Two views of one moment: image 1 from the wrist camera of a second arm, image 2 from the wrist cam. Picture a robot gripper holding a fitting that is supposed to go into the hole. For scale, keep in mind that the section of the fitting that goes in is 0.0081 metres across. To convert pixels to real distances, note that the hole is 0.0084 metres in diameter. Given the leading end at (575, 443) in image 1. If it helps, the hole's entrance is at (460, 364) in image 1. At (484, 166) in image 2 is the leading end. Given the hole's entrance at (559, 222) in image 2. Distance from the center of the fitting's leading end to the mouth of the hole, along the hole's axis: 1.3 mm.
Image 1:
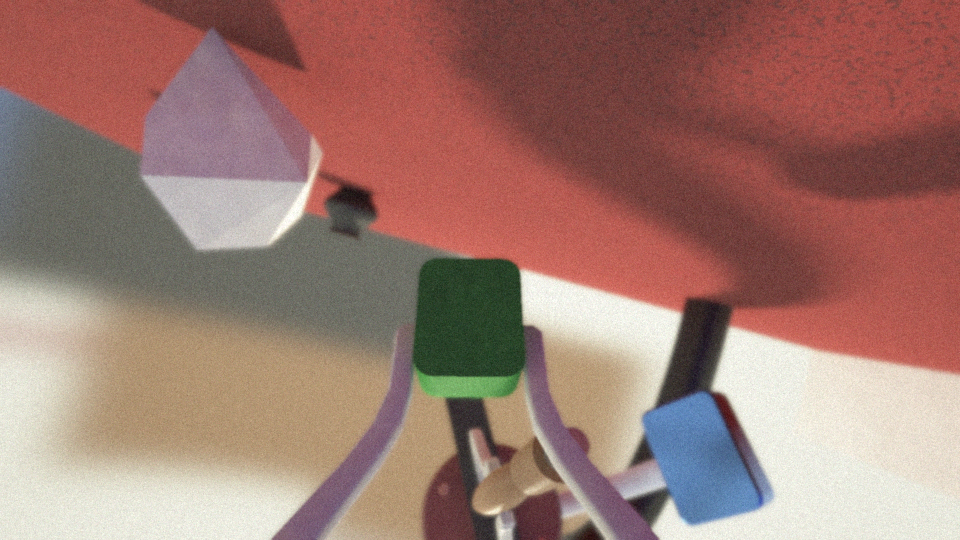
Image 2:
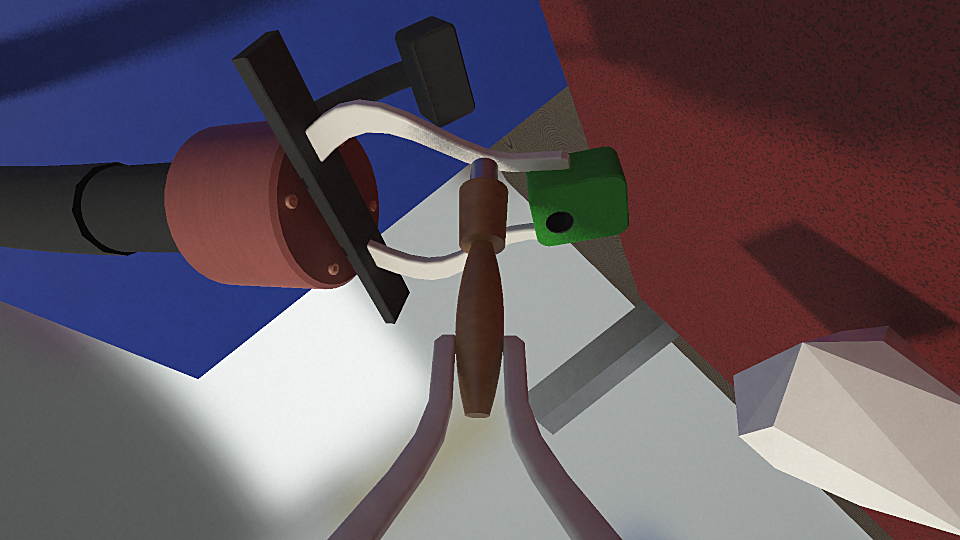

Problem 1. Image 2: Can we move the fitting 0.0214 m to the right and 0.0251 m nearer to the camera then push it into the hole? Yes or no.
No. That move goes the wrong way. Swing the fitting's back end 3° to the right and 17° nearer to the camera, pivoting on its leading end. Move the fitting 0.0214 m to the right and 0.0251 m further from the camera. Then guide it straight in.
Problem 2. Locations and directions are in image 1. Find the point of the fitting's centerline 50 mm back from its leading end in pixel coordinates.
(501, 489)
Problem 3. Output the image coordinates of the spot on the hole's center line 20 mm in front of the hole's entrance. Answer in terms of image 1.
(461, 388)
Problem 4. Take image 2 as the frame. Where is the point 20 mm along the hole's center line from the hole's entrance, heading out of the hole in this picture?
(566, 265)
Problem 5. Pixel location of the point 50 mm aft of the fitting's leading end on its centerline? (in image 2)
(479, 327)
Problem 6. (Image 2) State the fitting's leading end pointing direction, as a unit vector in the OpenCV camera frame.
[0.03, -0.88, 0.47]
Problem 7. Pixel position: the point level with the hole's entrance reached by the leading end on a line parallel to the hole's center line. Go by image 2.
(484, 163)
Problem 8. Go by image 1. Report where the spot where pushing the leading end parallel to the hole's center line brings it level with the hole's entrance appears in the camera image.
(576, 441)
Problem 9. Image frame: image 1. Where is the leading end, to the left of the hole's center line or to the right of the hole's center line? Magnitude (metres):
Right, 0.0317 m
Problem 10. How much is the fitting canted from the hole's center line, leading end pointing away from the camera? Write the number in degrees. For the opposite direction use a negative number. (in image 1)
11
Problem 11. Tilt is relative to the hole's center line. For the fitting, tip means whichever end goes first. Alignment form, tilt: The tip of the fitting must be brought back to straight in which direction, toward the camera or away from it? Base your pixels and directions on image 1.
The tip must be brought back 11° toward the camera.
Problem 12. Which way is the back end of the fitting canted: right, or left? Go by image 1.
It's canted left.
